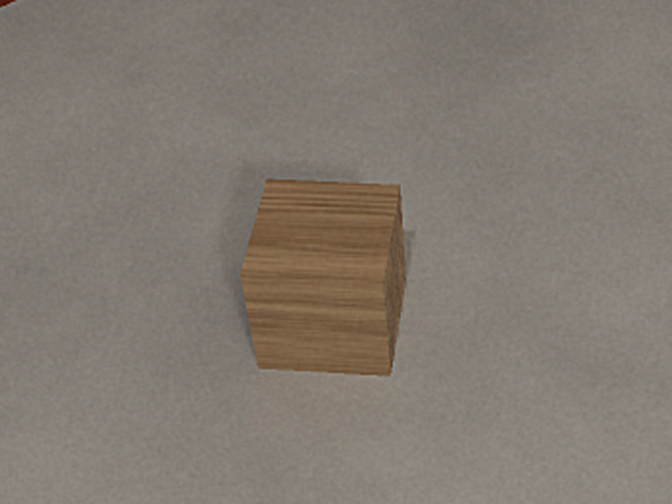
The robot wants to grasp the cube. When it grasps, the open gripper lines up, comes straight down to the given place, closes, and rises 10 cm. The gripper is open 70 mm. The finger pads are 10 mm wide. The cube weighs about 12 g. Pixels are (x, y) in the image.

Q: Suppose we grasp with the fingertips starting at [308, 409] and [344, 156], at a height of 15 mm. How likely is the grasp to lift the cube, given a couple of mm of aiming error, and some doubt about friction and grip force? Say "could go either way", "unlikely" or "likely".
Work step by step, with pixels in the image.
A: Way in: clear.
The fingers overlap it by 11 mm from their tips.
Width at the pads: 26 mm
Once gripped, the pads press on it head-on.
Weight: about 12 g
Center of mass: [328, 277], 0 mm horizontally from the middle of where it's gripped
The pads can hold that.
Answer: likely
